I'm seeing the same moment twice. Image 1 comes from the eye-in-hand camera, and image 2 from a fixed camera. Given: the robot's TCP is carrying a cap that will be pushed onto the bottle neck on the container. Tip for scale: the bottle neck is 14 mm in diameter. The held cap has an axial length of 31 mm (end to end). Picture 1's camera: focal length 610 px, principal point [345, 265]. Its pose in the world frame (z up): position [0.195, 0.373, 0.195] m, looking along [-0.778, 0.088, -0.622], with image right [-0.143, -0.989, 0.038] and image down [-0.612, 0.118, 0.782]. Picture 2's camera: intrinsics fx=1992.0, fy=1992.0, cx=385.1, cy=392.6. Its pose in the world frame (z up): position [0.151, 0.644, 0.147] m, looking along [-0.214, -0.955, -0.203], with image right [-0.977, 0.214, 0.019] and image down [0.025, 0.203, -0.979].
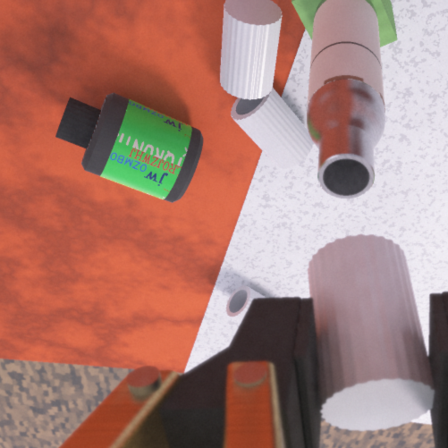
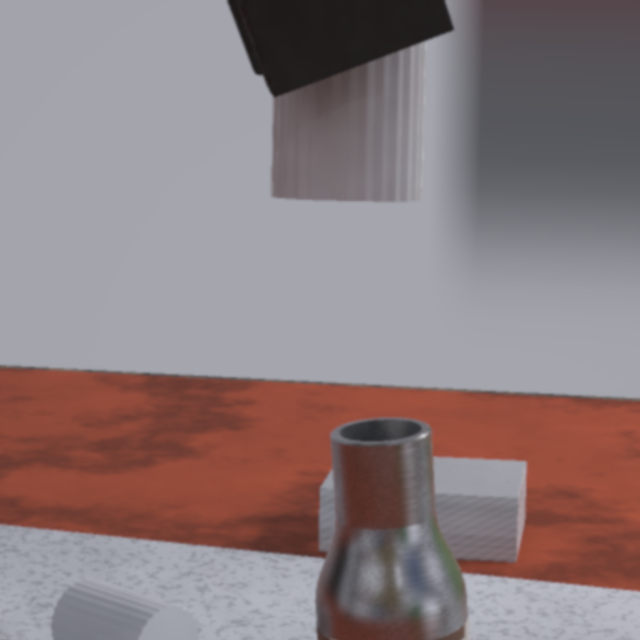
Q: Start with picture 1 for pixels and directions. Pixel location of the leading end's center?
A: [357, 266]
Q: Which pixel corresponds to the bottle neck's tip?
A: [346, 177]
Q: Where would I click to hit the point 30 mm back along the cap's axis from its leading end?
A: [378, 401]
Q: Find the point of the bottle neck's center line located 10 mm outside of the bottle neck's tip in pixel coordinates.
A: [346, 204]
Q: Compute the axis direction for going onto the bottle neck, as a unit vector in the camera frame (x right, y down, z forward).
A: [0.00, -0.73, 0.68]
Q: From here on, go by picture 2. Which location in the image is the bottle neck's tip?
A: [380, 430]
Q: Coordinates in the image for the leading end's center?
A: [346, 198]
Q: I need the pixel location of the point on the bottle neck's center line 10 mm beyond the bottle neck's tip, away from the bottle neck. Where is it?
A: [376, 359]
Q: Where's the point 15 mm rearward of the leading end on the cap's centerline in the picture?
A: [349, 85]
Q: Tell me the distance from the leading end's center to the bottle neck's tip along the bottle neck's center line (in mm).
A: 32.0 mm
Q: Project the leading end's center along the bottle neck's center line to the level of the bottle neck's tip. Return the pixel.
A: [361, 427]
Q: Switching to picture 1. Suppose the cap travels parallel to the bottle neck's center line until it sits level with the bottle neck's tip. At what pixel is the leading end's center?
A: [355, 169]
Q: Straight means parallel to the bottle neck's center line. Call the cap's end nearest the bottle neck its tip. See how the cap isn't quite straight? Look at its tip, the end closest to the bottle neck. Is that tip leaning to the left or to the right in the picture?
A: Left
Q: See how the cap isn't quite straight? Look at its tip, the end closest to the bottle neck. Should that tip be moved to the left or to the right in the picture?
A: Right
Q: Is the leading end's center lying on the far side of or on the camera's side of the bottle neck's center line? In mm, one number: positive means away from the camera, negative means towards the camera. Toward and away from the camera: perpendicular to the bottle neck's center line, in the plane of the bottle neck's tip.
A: -2.5
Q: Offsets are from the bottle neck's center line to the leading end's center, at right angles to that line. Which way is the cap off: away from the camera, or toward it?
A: toward
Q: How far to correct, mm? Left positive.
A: 2.2 mm
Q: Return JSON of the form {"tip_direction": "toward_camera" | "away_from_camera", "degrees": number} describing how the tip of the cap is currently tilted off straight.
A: {"tip_direction": "toward_camera", "degrees": 5}
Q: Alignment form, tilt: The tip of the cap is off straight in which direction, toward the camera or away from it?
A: The tip is off straight by 5° toward the camera.
